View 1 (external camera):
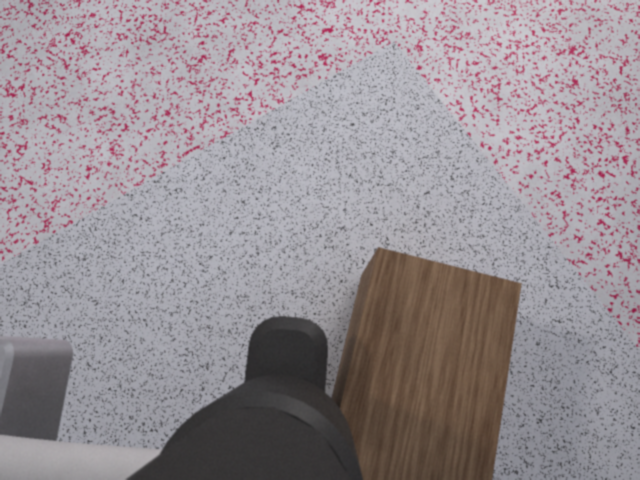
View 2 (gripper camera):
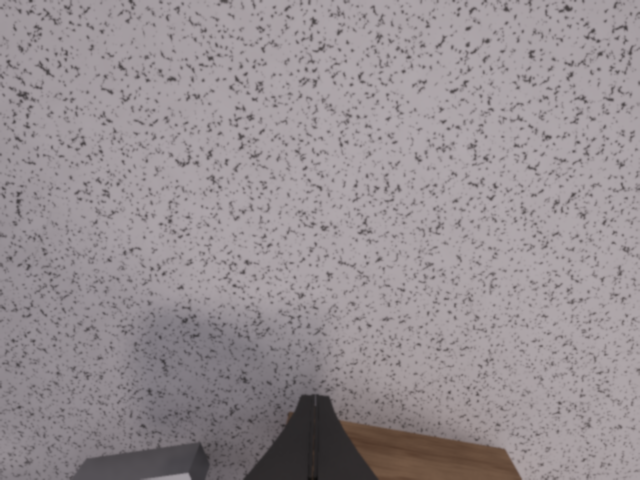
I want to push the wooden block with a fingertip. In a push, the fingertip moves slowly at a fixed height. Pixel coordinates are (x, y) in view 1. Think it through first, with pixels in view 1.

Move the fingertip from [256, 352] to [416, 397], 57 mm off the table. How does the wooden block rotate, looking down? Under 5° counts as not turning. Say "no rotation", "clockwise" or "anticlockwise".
Center of mass: [407, 363]
Looking along the push, its line passes 14 mm right of the center of mass.
Pushing on the right turns it counterclockwise.
Answer: anticlockwise
